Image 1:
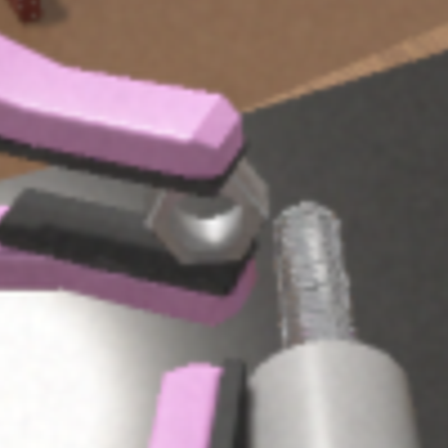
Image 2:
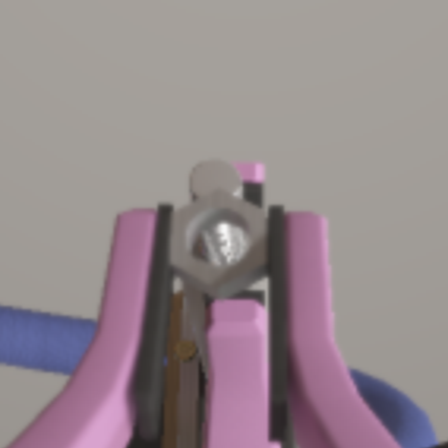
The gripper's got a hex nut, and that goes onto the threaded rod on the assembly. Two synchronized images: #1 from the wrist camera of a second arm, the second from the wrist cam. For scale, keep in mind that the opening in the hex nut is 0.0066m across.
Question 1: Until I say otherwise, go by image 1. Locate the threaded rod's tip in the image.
[306, 228]
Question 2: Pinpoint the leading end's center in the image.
[207, 221]
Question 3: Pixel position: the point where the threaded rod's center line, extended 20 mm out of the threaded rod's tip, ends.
[293, 106]
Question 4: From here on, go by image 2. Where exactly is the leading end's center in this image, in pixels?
[222, 253]
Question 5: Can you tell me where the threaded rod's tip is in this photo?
[215, 181]
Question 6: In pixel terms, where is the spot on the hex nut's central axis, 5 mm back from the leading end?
[218, 237]
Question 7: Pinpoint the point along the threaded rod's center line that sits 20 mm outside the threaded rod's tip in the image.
[206, 95]
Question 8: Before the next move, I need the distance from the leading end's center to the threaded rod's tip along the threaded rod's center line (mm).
1 mm
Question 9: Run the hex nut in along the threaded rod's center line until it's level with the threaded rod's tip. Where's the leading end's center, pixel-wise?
[222, 254]
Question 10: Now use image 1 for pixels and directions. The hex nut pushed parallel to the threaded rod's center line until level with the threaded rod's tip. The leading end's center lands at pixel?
[207, 226]
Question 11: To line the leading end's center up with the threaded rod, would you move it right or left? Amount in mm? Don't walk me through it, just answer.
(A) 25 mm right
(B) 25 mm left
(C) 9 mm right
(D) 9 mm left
C
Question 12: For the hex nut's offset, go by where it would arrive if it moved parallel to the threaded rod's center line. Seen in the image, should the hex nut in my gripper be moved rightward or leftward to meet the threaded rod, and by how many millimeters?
Rightward, 9 mm
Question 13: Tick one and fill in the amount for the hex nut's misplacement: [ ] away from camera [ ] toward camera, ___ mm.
Toward camera, 1 mm
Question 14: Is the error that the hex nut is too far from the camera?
No
